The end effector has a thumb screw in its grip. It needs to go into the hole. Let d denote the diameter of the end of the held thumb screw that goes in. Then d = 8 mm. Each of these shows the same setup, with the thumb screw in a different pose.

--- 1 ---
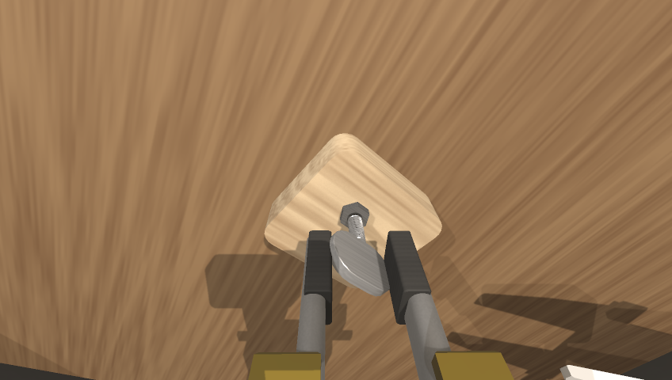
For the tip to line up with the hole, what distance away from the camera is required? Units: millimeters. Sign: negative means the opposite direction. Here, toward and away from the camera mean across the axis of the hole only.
0
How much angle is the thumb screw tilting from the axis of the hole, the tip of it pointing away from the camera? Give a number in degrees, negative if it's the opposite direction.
0
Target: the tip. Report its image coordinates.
(354, 220)

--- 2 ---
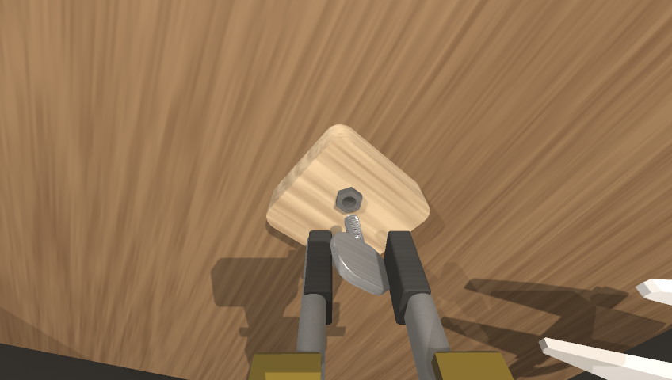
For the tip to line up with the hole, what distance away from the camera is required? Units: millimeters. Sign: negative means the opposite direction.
1
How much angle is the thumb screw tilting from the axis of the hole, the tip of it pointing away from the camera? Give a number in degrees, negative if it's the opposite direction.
-2
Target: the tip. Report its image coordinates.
(351, 219)

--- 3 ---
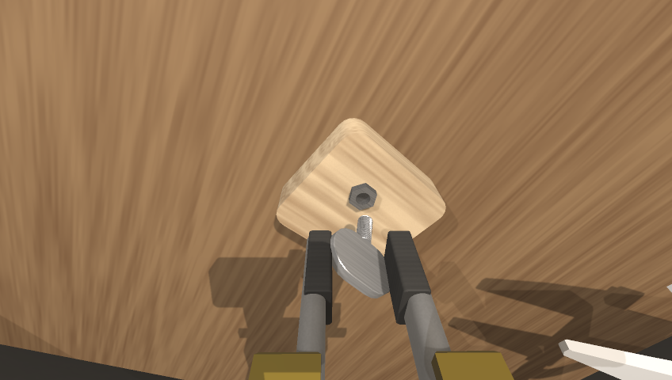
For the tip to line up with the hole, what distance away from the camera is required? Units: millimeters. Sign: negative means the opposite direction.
-4
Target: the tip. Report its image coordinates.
(365, 220)

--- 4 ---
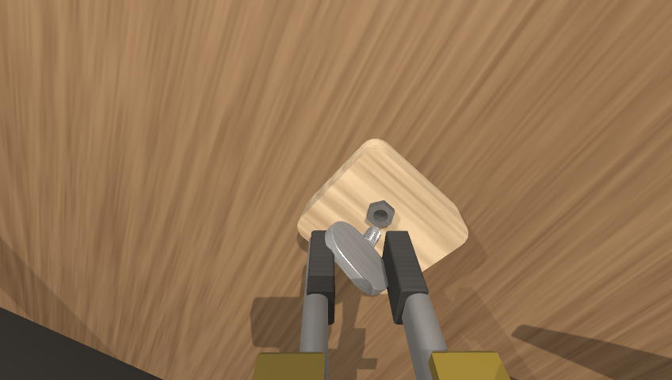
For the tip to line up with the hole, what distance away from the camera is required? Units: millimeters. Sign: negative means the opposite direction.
-3
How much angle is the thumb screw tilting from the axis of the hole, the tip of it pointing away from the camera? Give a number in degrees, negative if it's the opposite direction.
12
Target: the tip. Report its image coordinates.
(374, 232)

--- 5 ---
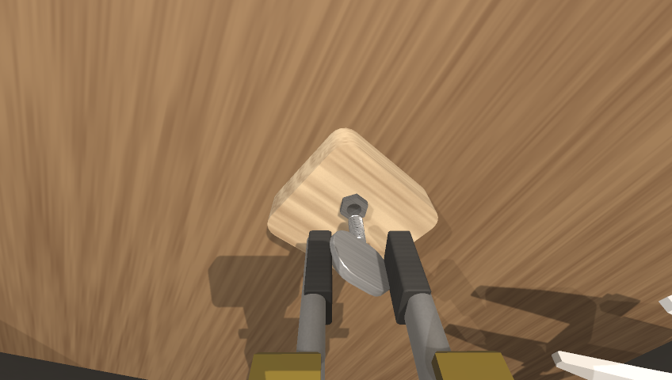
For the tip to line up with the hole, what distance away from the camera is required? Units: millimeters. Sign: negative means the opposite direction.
0
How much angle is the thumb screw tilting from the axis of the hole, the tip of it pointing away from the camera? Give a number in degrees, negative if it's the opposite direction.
0
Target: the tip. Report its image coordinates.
(355, 220)

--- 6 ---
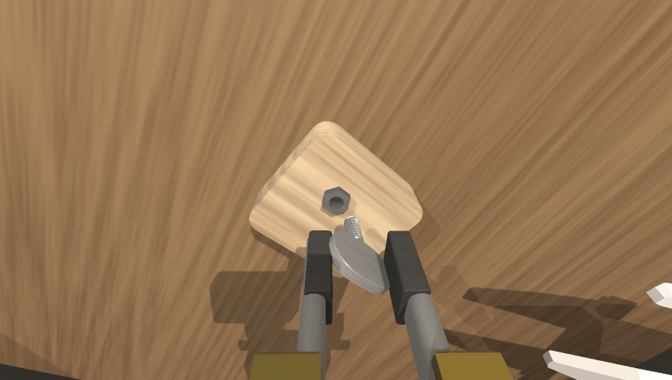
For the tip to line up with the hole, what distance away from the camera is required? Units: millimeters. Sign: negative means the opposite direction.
-7
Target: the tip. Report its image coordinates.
(351, 221)

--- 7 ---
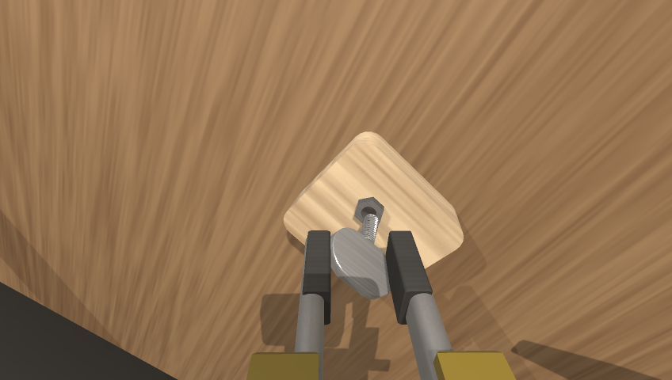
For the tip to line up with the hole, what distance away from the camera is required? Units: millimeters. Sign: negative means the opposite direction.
-2
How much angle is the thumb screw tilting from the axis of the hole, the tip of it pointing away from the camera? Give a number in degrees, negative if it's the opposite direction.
-11
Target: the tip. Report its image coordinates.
(371, 219)

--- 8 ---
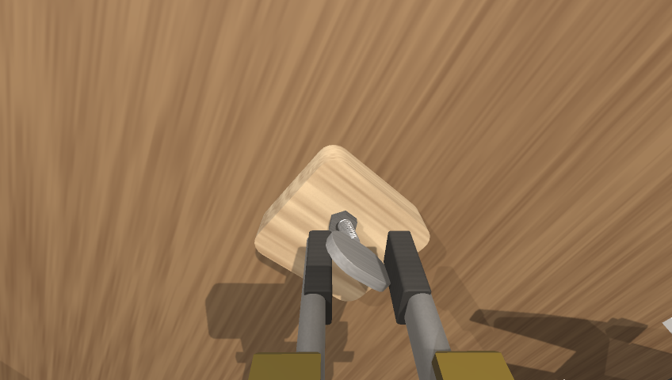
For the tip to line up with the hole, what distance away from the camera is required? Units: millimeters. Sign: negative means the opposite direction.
3
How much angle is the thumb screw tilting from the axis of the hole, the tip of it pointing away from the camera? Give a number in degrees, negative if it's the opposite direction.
3
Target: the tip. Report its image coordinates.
(344, 225)
